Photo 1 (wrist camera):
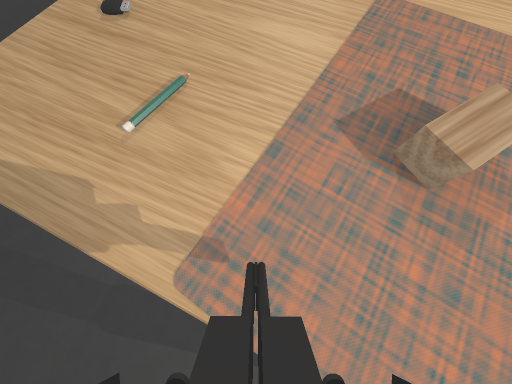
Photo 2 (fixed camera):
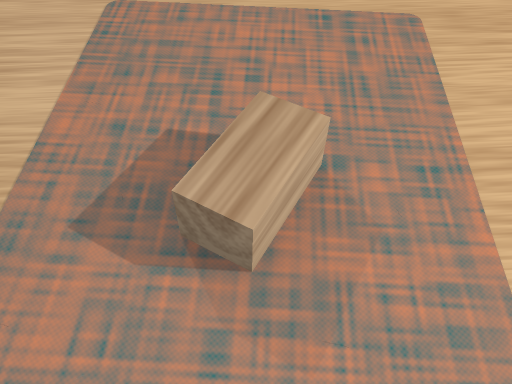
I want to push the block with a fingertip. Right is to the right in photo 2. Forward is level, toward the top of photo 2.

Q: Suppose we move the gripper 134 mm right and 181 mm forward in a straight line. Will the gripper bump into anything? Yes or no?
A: Yes
